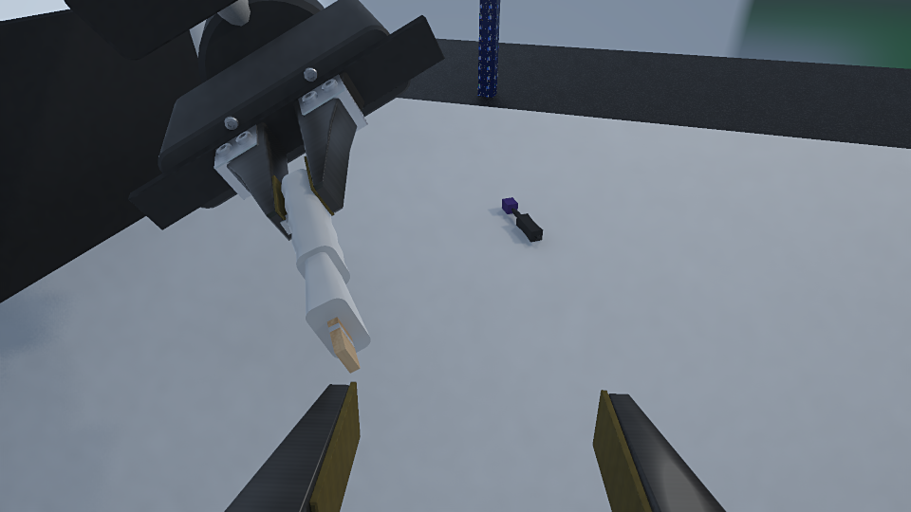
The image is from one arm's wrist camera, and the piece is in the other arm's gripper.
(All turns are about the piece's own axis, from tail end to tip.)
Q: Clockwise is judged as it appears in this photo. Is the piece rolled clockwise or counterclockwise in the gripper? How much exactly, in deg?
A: 7° clockwise
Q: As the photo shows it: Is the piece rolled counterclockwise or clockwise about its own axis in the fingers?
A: clockwise
